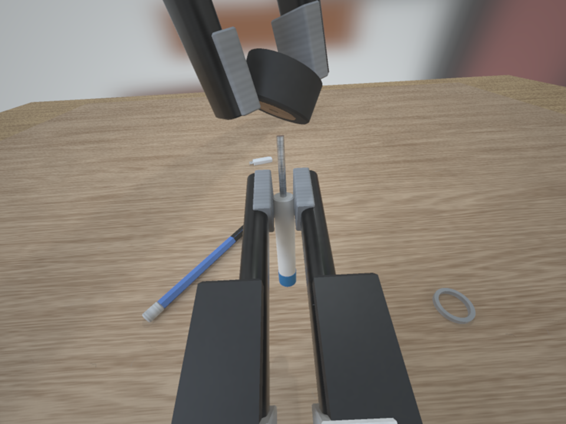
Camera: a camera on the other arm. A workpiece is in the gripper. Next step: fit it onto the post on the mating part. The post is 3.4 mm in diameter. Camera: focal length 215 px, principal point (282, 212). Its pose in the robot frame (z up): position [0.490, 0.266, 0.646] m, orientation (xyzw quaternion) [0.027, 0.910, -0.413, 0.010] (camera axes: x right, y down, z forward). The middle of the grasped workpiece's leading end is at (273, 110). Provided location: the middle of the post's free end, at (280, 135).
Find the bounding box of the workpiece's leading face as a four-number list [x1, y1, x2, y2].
[236, 93, 308, 125]

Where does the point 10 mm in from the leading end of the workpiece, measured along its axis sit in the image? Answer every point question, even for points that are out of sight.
(281, 85)

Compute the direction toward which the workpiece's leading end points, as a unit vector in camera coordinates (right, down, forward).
[-0.34, 0.91, 0.24]

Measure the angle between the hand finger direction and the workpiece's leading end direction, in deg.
43°

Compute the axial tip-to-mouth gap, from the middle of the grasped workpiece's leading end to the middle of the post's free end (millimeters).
9.6 mm

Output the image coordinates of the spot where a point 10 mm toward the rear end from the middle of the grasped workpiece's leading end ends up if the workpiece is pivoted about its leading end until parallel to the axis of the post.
(271, 82)

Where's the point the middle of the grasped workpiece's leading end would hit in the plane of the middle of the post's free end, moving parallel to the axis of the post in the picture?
(275, 134)

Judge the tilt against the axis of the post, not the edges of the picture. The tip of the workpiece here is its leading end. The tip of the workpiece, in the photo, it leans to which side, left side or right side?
left

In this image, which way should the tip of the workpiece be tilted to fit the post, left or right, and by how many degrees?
Right, 23 degrees

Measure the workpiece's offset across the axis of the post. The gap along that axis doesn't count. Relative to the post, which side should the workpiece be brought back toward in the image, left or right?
Right

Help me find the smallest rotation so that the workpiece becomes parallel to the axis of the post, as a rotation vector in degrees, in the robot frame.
[-14, 23, 4]

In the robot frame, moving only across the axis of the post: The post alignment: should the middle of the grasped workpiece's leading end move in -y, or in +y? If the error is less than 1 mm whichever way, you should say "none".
+y

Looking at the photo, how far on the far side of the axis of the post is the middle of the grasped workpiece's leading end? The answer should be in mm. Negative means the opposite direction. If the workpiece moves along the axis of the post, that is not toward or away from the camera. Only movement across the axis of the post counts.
3.1

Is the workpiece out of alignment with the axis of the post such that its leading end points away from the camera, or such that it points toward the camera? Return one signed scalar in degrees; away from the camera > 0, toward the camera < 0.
-15

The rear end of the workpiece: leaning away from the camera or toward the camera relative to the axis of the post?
away

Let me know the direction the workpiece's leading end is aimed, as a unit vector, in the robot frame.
[0.39, 0.40, -0.83]

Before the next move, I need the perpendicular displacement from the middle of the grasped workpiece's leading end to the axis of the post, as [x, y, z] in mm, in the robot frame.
[-2.2, 3.1, 0.6]

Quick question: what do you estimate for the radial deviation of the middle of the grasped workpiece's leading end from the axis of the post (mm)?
3.8 mm
